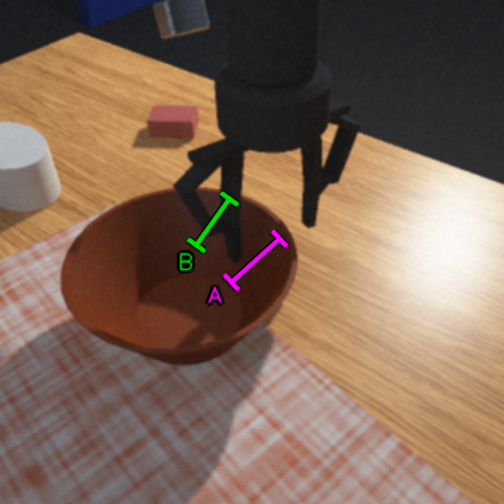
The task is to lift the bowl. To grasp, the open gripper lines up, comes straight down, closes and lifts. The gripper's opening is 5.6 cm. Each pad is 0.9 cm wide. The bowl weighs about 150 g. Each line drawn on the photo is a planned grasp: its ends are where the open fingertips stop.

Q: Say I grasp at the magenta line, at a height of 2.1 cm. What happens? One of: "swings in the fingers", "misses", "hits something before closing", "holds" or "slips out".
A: swings in the fingers
